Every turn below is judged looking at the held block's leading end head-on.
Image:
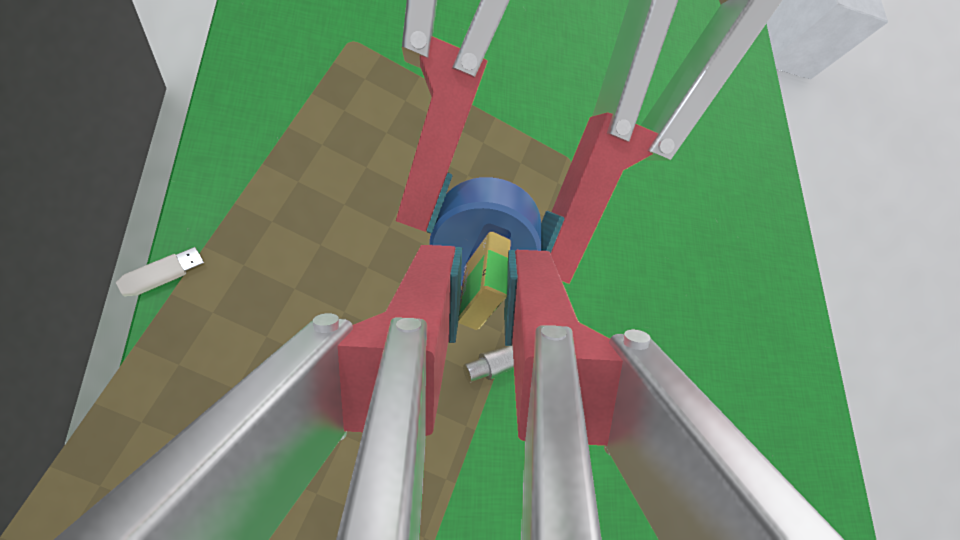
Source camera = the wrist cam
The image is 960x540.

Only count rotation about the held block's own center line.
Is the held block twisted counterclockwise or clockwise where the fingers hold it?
Counterclockwise
